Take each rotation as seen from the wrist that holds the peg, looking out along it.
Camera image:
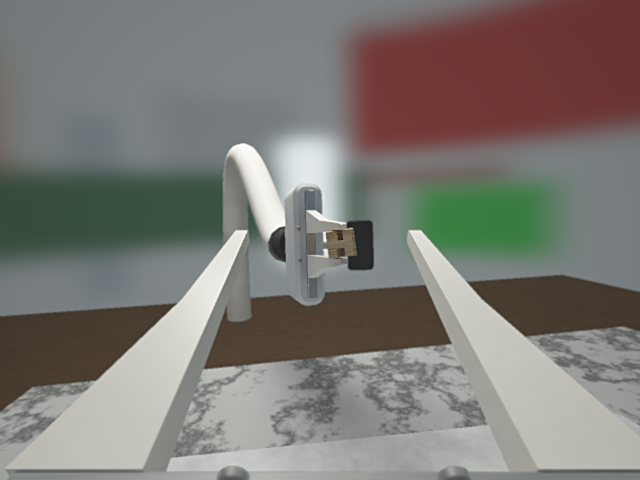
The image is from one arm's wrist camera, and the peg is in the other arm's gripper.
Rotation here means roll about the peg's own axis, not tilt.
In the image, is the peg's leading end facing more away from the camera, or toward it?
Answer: Toward
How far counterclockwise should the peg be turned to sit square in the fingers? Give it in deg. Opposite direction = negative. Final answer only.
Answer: 5.9
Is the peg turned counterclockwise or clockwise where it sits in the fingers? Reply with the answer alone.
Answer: Clockwise
